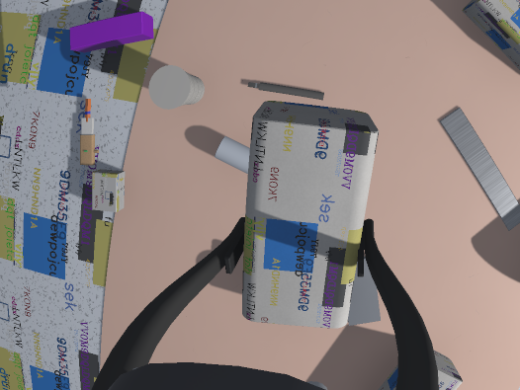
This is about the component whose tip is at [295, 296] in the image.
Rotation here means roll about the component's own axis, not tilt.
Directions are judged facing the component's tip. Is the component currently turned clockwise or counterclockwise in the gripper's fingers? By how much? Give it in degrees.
6° clockwise
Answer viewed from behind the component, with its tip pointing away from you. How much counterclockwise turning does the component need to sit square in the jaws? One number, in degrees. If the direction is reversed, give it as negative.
-6
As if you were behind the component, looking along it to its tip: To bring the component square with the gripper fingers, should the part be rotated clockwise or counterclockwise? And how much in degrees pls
6° clockwise
